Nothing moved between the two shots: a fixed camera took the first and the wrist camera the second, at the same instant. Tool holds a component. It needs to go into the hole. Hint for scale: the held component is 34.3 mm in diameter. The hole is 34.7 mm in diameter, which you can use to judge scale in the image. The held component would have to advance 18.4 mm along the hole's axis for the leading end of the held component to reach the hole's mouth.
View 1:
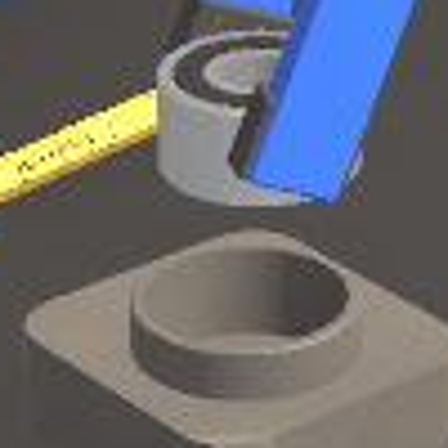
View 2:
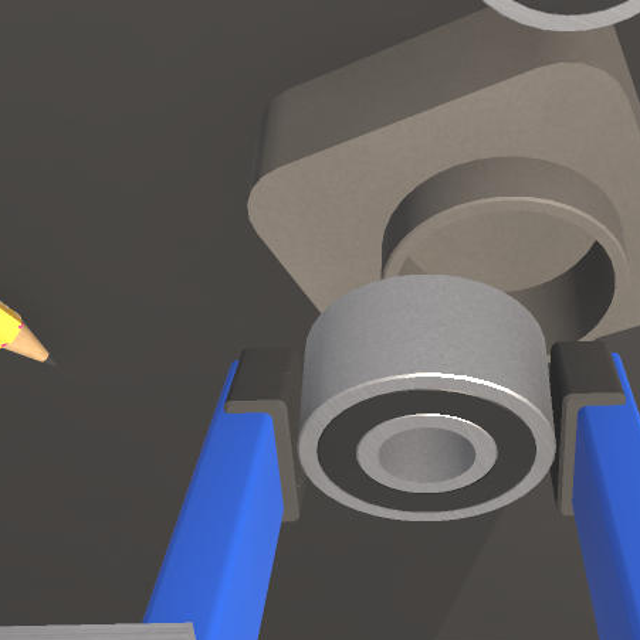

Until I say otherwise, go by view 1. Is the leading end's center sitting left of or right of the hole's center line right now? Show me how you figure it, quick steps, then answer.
Leading end at [259, 161], hole at [245, 295]
Gap along the axis ≈ 18.4 mm
Pushed straight in, it lands at [261, 257]
Its miss has a component of 16.3 px right
Scale that way ≈ 5.89 px/mm
Offset = 16.3 / 5.89 = 2.8 mm
Answer: right
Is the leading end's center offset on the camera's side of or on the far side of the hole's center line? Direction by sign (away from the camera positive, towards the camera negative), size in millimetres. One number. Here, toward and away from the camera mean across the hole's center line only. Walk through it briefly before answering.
View 1: leading end at [259, 161], hole at [245, 295]
View 2: leading end at [425, 359], hole at [505, 293]
Let g be the gap along the axis, d the offset away from view 1's camera, and s the offset to the right in view 1
s ≈ 2.8 mm
In view 1 it looks 22.7 mm out along the axis: 0.88 g + 0.47 d = 22.7
In view 2 it looks -11.9 mm across the axis (right is positive): -0.94 d + 0.34 s = -11.9
Solving: g = 18.5 mm, d = 13.7 mm
Answer: 13.7
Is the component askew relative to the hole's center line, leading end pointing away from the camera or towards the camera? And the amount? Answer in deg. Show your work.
If it were straight, the component would be seen about 64° from end-on
It's seen about 64° from end-on
Its back end leans 64 - 64 = 0°
Answer: 0°
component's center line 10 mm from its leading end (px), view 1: [258, 107]
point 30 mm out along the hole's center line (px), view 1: [242, 134]
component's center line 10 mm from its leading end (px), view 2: [426, 415]
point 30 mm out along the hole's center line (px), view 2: [516, 449]
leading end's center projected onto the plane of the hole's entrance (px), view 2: [424, 267]
